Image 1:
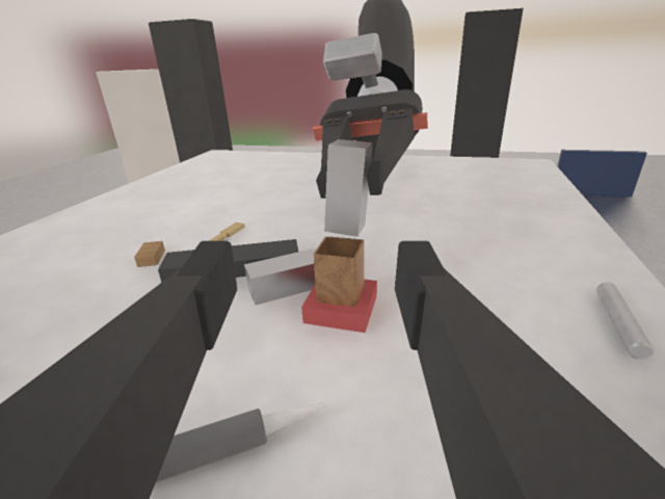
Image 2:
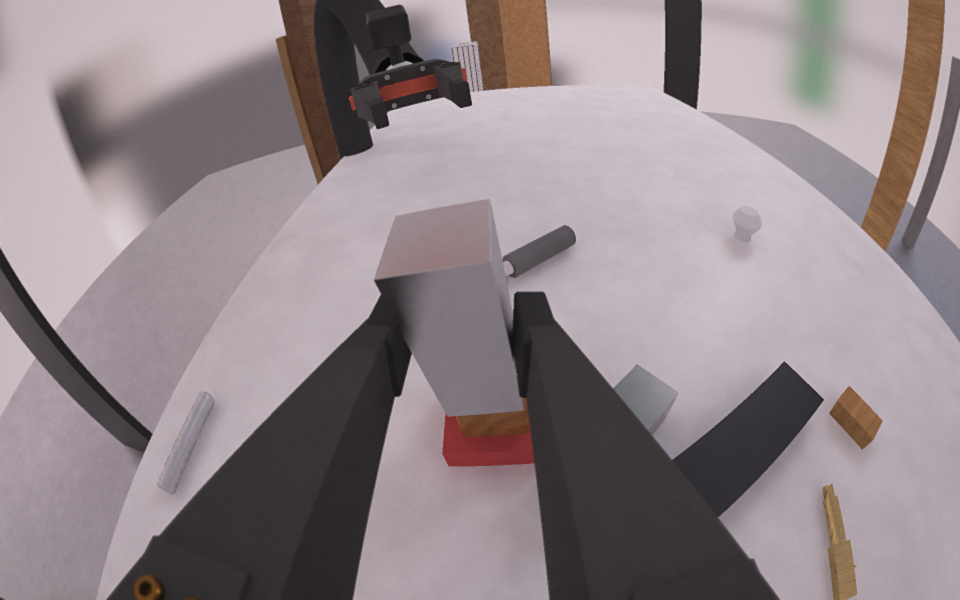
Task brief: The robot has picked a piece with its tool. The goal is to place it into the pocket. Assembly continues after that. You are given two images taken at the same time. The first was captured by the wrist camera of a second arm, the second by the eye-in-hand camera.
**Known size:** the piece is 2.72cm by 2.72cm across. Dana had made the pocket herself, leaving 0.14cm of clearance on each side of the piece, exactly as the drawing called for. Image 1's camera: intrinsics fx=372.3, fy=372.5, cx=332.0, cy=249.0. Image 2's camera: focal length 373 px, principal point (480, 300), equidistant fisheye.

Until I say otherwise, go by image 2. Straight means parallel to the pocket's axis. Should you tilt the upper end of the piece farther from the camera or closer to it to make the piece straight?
farther

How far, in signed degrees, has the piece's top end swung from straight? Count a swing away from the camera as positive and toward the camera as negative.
-3°

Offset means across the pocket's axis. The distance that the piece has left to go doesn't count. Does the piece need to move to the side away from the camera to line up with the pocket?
Yes

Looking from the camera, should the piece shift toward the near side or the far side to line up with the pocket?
Far side

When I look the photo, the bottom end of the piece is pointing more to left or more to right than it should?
right

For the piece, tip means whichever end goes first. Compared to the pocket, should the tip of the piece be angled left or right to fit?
Left.
